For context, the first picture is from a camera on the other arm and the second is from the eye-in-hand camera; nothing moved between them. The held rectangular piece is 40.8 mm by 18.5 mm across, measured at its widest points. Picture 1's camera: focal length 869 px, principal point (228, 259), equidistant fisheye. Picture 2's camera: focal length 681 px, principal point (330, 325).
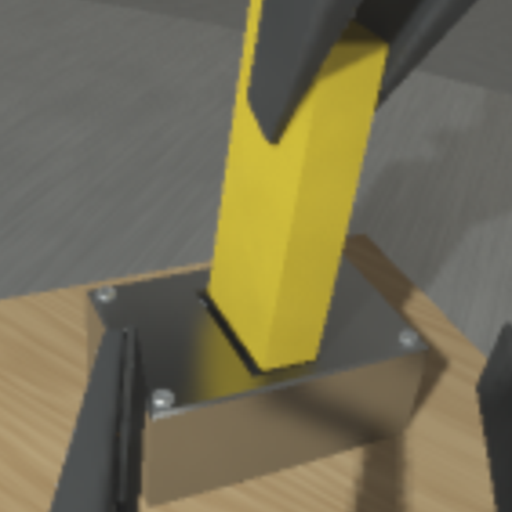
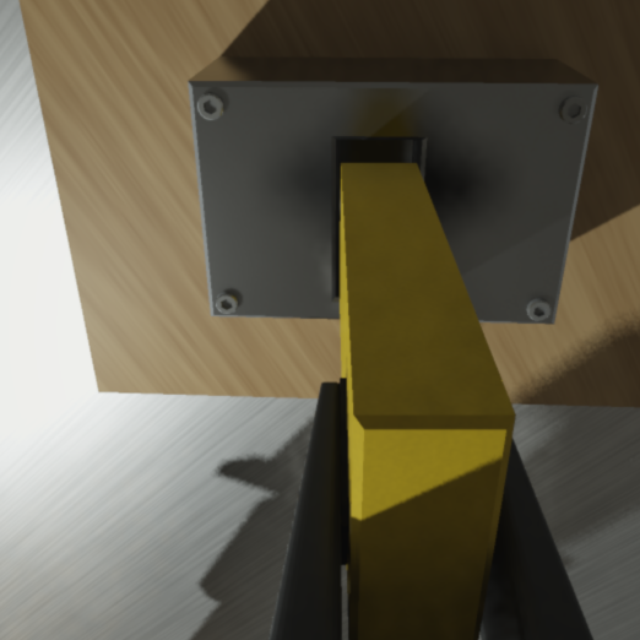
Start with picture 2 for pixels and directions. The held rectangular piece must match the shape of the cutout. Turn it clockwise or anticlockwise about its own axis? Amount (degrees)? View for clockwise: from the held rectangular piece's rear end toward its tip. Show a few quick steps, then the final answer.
Across its tip, its midline runs from (344, 239) to (406, 239)
Matched to the cutout, that would run from (344, 239) to (406, 239)
So it's rolled about 0°
Answer: 0°
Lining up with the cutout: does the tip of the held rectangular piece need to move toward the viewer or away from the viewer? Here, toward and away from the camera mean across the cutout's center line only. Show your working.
Picture 2: tip at (375, 239), cutout at (376, 224)
Picture 1: tip at (259, 327), cutout at (254, 324)
Let g be the gap along the axis, d the offset away from picture 2's camera, and s the offset to the right in picture 2
s ≈ -0.2 mm
In picture 2 it looks 3.7 mm out along the axis: 0.35 g + 0.93 d = 3.7
In picture 1 it looks -0.7 mm out along the axis: 0.78 g - 0.52 d + 0.35 s = -0.7
Solving: g = 1.5 mm, d = 3.4 mm
Answer: Toward
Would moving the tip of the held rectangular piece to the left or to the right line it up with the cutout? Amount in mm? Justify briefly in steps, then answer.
Tip at (375, 239), cutout at (376, 224)
Gap along the axis ≈ 1.4 mm
Pushed straight in, it lands at (375, 237)
Its miss has a component of 0.9 px to the left
Scale that way ≈ 3.84 px/mm
Offset = 0.9 / 3.84 = 0.2 mm
Answer: Right, 0.2 mm
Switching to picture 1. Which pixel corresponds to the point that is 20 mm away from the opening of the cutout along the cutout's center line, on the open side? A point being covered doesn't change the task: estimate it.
(261, 274)
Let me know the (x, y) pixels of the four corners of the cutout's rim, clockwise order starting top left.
(198, 292), (255, 281), (315, 359), (253, 374)
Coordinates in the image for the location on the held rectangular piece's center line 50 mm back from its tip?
(285, 192)
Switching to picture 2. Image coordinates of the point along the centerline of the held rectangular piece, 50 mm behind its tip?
(390, 335)
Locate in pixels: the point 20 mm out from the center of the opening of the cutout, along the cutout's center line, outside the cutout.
(377, 255)
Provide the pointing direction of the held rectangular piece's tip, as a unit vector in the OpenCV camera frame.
[0.00, -0.49, 0.87]
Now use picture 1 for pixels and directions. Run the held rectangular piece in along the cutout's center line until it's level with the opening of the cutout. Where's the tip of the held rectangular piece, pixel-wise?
(259, 331)
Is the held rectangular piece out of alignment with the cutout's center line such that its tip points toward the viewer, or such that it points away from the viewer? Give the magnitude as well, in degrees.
Toward, 1°
